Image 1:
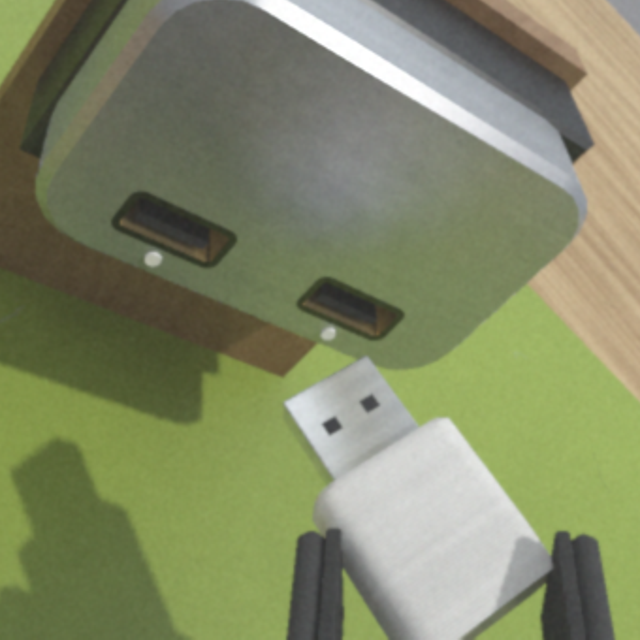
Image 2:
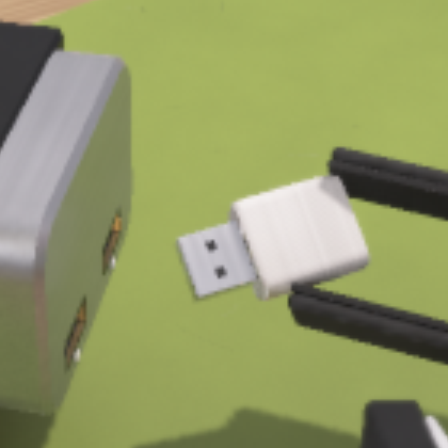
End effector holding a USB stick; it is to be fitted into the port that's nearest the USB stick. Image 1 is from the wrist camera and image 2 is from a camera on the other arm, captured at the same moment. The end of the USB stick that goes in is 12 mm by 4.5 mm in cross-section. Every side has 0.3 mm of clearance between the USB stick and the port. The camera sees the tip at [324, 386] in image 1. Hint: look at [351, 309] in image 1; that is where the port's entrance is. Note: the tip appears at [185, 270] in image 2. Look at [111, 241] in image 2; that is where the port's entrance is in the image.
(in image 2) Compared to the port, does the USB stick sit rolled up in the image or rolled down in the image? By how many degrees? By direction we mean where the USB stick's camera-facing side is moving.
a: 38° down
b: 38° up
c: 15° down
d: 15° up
a
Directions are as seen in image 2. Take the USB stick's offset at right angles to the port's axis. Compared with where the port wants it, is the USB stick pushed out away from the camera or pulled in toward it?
Pulled in
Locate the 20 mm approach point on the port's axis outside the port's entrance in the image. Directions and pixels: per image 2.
[214, 254]
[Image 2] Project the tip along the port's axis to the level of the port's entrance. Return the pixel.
[104, 260]
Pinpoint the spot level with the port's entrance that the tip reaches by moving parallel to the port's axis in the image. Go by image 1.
[316, 295]
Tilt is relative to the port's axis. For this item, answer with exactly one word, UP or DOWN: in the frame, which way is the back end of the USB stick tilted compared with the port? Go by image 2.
UP
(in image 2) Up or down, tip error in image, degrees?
Down 24°
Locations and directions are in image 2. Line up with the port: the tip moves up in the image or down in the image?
up
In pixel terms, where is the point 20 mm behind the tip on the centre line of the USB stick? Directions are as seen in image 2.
[285, 240]
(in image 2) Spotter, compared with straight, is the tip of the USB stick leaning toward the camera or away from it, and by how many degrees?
Toward the camera, 21°
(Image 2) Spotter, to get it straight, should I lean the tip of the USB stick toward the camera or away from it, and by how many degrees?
Away from the camera, 21°
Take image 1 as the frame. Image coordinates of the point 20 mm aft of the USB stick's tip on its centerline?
[419, 522]
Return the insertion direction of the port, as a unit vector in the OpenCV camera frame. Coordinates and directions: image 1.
[-0.14, -0.64, 0.76]
